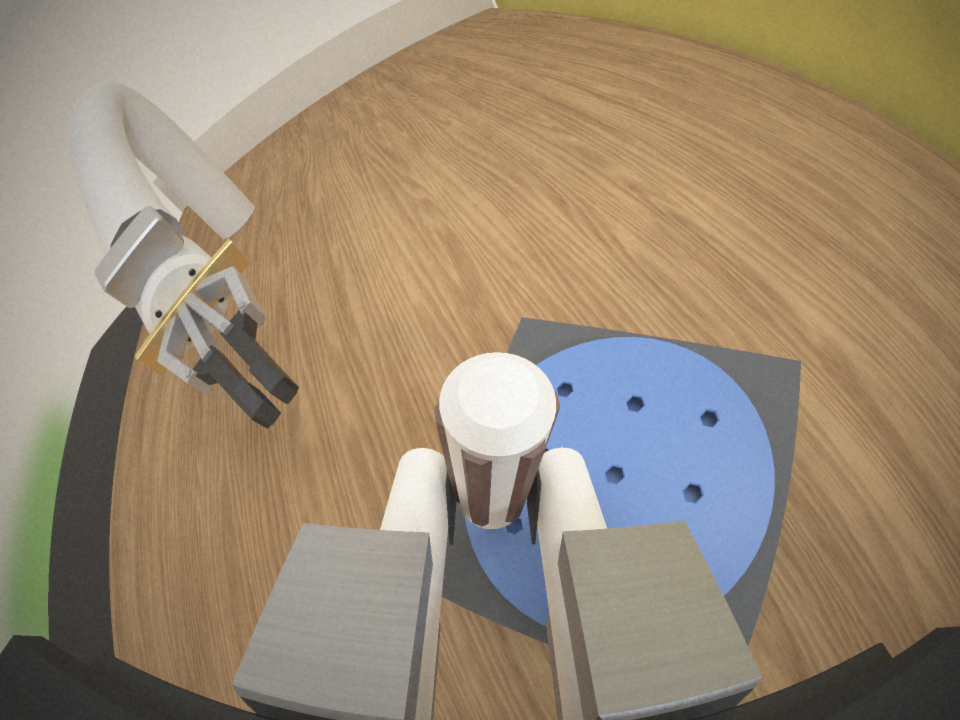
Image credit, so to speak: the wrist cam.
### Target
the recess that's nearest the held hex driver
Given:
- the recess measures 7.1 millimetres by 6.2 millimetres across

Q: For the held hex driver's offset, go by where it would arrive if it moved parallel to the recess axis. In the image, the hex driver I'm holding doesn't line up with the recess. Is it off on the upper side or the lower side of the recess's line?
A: lower
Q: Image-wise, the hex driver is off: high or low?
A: Low
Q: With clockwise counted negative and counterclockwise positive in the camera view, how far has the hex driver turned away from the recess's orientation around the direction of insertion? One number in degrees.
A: +24°
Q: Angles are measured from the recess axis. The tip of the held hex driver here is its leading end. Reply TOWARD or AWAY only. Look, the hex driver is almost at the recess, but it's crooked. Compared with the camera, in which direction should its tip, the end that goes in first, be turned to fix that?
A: TOWARD
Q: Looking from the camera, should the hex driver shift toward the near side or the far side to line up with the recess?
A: Near side
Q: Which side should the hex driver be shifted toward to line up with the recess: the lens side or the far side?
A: the lens side
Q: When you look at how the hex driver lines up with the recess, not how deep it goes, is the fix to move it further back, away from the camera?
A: No
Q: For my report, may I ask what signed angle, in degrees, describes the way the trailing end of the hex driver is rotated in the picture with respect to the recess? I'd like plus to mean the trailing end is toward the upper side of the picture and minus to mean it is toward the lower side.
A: +11°
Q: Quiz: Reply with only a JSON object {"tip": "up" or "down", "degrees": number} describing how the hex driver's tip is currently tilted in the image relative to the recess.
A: {"tip": "down", "degrees": 11}
